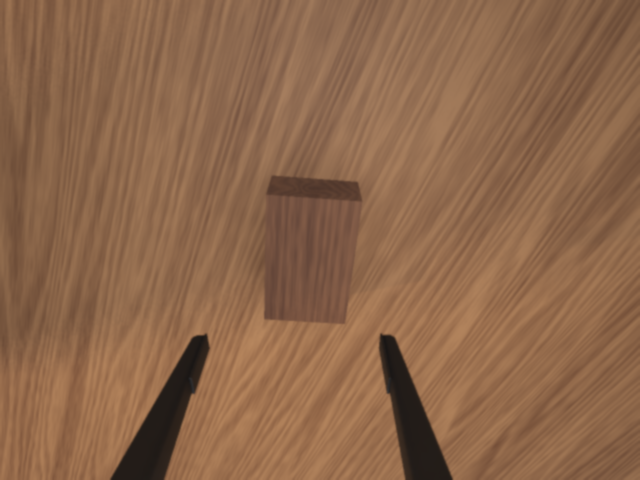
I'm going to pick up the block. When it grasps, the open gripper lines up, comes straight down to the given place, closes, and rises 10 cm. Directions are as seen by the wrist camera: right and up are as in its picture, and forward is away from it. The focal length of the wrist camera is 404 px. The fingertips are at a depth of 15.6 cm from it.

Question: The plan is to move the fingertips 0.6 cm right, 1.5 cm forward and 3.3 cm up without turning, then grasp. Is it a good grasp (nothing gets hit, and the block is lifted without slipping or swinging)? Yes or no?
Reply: Yes

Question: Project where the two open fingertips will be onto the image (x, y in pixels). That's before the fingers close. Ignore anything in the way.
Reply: (233, 254) and (388, 254)

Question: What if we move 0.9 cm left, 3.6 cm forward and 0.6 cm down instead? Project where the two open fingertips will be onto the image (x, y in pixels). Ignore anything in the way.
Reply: (209, 335) and (348, 335)

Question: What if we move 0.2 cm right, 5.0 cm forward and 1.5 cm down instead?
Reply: (238, 345) and (367, 345)

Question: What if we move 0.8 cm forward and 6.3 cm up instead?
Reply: (214, 181) and (376, 181)

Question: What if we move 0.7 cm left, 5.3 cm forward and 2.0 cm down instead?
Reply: (224, 353) and (351, 353)

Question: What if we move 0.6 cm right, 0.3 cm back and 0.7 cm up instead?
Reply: (222, 323) and (395, 322)

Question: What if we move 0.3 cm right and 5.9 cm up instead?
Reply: (217, 188) and (388, 188)
